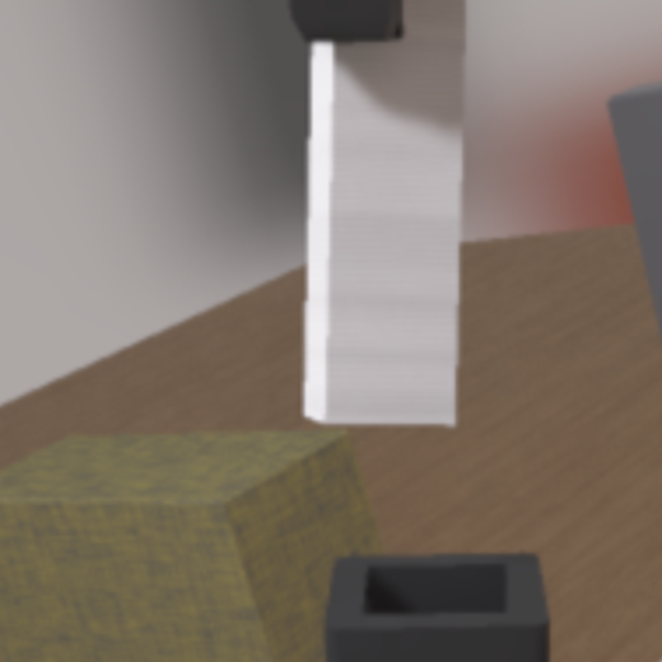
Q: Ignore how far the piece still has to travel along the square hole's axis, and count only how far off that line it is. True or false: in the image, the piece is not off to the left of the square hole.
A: False
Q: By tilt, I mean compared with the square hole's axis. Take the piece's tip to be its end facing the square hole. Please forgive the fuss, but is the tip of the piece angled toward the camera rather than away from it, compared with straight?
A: Yes
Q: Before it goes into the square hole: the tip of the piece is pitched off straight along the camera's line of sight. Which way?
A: Toward the lens
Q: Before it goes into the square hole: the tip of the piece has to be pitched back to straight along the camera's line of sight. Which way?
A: Away from the lens
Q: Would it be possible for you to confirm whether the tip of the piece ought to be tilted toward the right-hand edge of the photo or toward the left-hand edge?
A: It ought to be tilted toward the right-hand edge.
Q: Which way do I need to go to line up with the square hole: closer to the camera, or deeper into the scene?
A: Closer to the camera.
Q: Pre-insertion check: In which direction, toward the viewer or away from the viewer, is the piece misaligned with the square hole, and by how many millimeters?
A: Away from the viewer, 2 mm
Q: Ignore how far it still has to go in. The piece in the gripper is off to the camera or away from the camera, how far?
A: Away from the camera, 2 mm.
